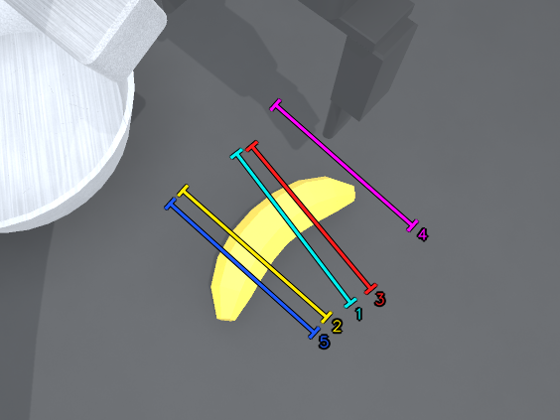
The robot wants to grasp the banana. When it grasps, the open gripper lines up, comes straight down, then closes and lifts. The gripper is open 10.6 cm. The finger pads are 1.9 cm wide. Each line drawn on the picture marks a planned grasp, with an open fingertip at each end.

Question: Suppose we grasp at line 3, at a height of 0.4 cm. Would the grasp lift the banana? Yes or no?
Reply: Yes
